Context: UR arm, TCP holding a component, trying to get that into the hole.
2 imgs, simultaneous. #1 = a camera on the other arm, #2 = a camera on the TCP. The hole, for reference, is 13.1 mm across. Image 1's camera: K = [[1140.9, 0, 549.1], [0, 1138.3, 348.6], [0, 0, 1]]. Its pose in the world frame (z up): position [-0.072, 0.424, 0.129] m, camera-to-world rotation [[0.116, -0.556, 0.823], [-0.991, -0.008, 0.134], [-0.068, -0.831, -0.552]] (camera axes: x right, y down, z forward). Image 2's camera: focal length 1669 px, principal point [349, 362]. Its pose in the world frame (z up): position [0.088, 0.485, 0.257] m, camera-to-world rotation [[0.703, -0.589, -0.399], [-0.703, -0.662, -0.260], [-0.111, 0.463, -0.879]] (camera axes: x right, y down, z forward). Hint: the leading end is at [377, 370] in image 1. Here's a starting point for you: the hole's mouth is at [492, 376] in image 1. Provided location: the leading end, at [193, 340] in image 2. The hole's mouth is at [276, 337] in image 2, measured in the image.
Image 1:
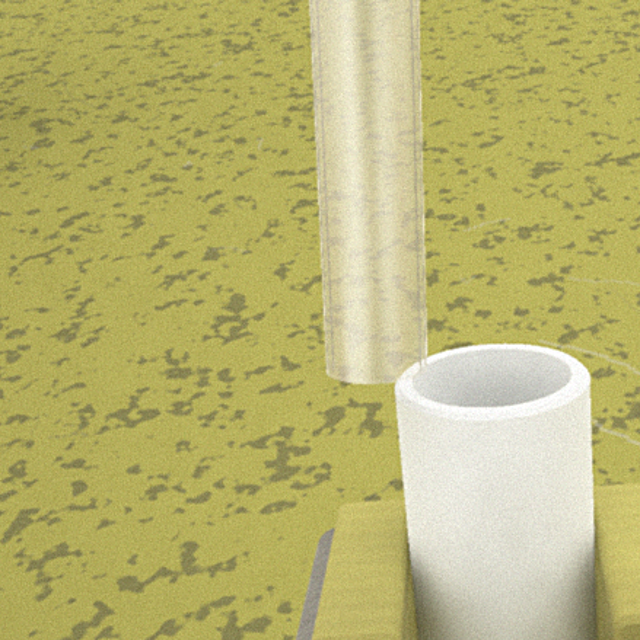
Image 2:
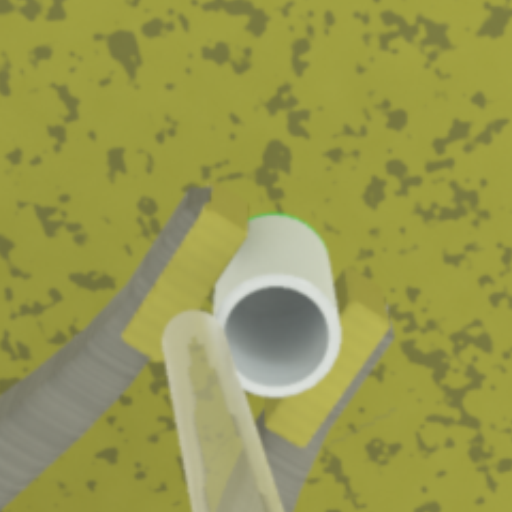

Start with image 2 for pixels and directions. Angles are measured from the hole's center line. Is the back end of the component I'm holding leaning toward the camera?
Yes.
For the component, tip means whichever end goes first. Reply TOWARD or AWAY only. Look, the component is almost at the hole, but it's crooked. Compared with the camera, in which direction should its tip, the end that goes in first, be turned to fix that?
TOWARD
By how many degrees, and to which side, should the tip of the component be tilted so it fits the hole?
5° to the right
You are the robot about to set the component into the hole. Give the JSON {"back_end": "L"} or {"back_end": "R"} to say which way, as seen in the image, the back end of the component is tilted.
{"back_end": "R"}
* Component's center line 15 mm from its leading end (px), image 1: [370, 170]
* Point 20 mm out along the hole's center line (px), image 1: [477, 128]
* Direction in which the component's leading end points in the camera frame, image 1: [0.00, 0.97, 0.25]
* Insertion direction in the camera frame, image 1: [0.04, 0.94, 0.35]
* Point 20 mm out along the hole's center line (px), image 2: [278, 391]
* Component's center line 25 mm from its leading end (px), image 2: [208, 398]
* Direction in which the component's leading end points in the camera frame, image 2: [-0.15, -0.26, 0.95]
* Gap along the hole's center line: 3.1 mm
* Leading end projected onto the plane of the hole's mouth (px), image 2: [194, 333]
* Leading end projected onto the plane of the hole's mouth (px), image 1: [381, 407]
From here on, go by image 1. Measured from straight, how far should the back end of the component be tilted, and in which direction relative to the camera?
6°, toward the camera
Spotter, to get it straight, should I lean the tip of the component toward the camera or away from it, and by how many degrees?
Away from the camera, 6°
